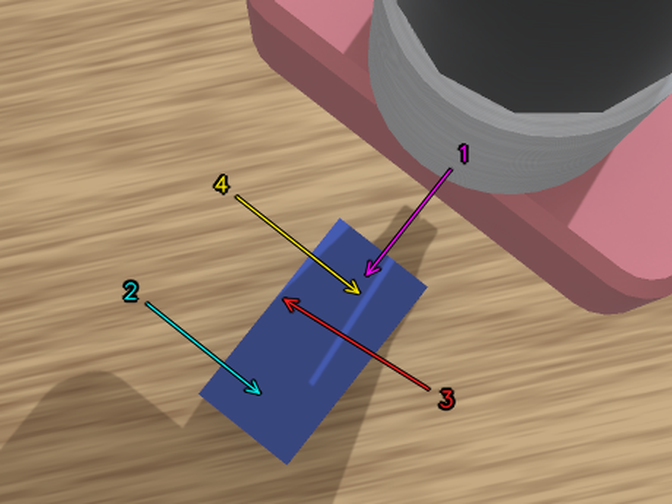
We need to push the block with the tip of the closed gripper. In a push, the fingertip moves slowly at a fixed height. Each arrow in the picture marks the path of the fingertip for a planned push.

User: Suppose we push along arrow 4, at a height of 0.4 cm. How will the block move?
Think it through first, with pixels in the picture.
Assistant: The push goes from [236, 196] to [358, 292].
In the picture, it goes mostly right.
The center of mass is at [313, 342].
The push's line passes above the center of mass.
Pushing right, above the center of mass, turns it clockwise.
Answer: It slides, and turns clockwise by about 35° (seen from above).
